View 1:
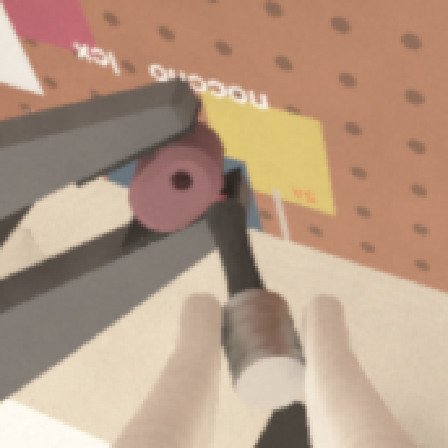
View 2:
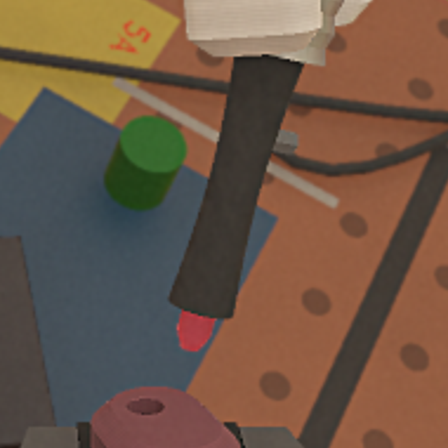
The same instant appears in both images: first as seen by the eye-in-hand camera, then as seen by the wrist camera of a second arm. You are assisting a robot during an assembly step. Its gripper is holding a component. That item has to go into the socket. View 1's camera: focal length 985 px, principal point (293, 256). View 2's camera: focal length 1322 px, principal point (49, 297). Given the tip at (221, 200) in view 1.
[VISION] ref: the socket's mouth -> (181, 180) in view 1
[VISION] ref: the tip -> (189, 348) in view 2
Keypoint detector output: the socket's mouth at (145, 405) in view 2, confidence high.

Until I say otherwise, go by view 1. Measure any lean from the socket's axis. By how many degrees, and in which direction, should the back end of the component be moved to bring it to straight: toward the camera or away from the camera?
8.1°, toward the camera

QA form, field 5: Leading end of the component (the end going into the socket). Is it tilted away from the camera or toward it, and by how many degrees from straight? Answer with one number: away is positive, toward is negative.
-8.1°

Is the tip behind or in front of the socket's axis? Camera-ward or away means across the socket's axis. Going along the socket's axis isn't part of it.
Behind
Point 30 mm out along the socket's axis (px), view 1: (167, 258)
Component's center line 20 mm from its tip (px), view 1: (240, 268)
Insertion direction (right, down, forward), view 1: [-0.03, -0.47, 0.88]
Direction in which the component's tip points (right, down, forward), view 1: [-0.21, -0.60, 0.77]
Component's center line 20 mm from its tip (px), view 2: (238, 170)
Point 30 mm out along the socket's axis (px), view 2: (152, 126)
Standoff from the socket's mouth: 4.1 mm
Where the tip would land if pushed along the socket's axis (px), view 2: (188, 382)
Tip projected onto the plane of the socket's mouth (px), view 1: (222, 190)
